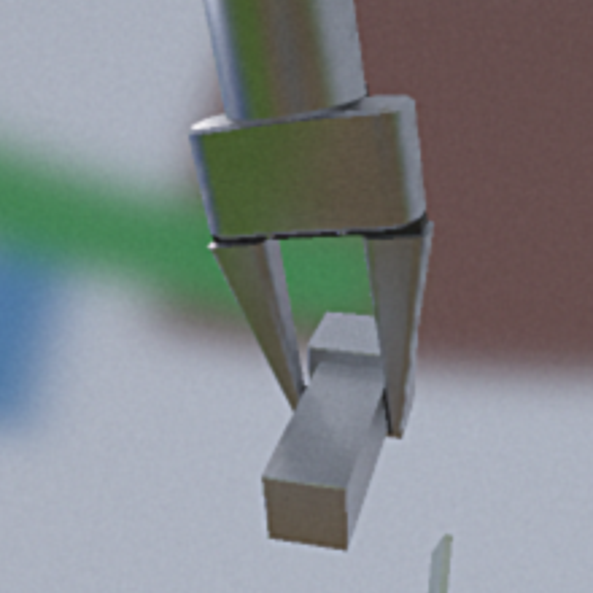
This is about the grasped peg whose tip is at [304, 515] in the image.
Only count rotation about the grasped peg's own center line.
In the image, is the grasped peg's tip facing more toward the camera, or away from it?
Toward
